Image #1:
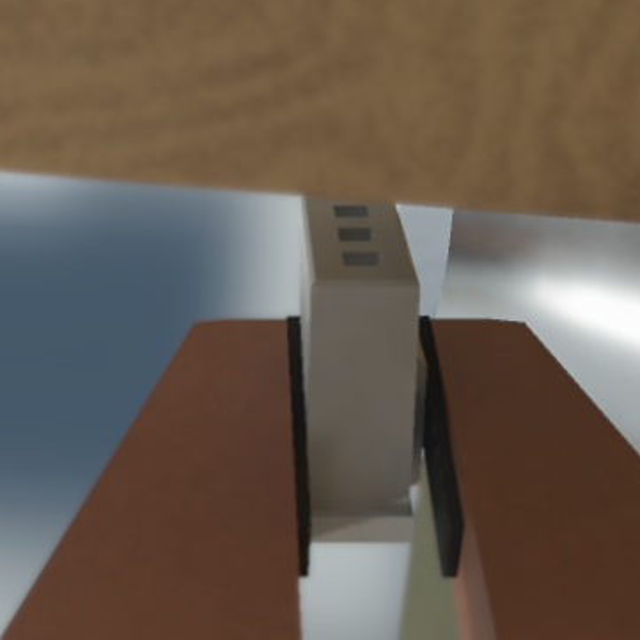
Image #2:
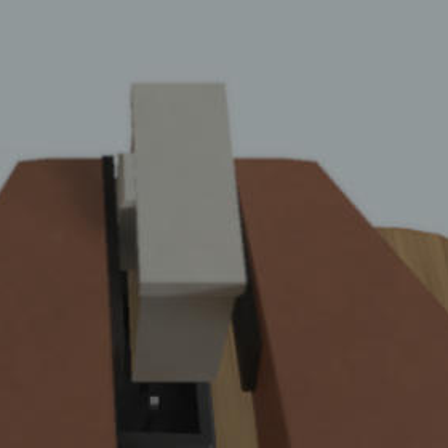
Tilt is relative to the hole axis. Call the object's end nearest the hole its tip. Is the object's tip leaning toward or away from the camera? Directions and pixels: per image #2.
It's leaning away from the camera.

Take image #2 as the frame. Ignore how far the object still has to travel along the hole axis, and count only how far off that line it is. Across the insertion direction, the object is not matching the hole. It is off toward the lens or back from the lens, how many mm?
Back from the lens, 1 mm.

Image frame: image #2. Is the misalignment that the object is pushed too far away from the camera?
Yes

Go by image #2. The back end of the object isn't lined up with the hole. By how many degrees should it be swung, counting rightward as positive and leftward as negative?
+3°
